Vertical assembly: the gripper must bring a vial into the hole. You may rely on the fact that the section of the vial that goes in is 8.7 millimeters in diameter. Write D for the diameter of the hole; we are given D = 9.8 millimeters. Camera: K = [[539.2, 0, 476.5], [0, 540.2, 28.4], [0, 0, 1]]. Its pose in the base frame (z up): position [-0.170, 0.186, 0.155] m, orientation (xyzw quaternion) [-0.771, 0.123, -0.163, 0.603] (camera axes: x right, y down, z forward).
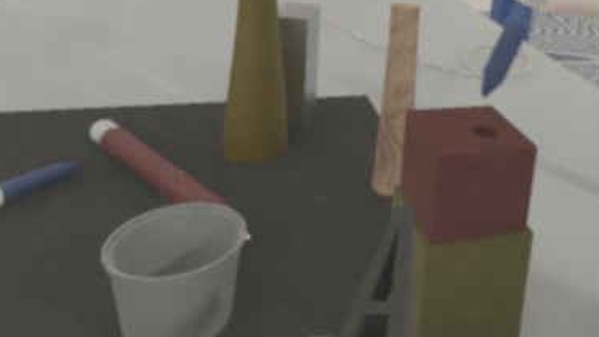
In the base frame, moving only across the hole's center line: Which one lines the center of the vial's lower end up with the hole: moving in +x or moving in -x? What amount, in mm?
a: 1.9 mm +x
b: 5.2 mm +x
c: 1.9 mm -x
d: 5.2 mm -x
a
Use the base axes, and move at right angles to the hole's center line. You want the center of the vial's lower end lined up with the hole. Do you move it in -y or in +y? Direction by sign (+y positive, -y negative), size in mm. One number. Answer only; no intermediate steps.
-1.3
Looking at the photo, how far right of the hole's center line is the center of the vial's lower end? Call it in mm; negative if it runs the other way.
-2.3
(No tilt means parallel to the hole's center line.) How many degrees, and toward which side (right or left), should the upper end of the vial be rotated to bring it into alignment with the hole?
19° to the left
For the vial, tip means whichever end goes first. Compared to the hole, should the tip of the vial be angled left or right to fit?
Right.
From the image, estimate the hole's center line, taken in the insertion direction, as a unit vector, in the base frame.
[0.00, 0.00, -1.00]
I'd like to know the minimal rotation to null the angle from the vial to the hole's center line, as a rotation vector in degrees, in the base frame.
[-5, -19, 0]
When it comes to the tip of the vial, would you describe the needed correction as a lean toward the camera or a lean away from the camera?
Away
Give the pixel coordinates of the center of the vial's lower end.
(483, 97)
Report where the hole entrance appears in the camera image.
(485, 131)
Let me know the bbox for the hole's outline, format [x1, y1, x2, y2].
[472, 125, 499, 137]
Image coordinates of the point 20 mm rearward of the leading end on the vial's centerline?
(508, 45)
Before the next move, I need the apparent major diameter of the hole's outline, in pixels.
28
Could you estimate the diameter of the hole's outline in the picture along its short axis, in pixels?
11
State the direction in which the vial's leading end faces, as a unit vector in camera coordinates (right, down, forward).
[-0.42, 0.89, 0.16]
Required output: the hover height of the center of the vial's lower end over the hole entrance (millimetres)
12.3
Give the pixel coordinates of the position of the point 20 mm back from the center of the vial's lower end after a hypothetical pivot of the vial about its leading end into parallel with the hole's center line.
(489, 41)
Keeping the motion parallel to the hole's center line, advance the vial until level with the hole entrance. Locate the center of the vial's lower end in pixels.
(479, 130)
